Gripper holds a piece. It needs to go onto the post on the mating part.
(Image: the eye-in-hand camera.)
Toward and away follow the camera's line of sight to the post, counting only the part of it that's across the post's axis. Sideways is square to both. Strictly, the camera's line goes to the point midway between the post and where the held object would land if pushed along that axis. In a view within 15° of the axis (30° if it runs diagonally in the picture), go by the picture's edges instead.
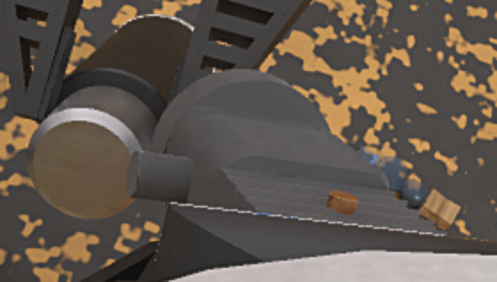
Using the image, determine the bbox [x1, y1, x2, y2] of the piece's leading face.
[149, 68, 317, 234]

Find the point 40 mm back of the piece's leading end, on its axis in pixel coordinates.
(309, 230)

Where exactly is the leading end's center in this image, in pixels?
(236, 153)

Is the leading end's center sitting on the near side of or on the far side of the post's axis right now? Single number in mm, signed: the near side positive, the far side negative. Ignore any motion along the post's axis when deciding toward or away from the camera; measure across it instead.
25.3

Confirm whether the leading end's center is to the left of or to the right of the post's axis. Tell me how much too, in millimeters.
right, 24.0 mm

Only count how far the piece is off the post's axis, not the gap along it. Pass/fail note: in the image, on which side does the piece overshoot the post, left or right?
Right

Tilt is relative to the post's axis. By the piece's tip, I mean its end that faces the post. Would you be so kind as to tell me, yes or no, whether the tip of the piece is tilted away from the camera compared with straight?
Yes

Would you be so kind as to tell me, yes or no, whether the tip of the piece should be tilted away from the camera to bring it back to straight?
No

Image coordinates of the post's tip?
(83, 168)

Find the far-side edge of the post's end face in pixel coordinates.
(61, 207)

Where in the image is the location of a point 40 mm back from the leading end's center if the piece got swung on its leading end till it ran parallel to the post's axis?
(203, 243)

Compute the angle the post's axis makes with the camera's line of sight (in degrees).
26 degrees

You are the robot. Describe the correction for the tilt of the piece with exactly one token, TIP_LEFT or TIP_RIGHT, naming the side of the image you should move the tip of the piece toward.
TIP_RIGHT

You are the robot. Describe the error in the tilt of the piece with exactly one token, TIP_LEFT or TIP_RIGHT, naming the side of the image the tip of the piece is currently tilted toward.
TIP_LEFT

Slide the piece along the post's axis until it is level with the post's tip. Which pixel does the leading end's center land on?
(246, 126)

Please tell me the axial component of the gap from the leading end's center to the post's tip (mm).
16.1 mm

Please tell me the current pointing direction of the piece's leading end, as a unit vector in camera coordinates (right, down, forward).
[-0.39, -0.30, 0.87]
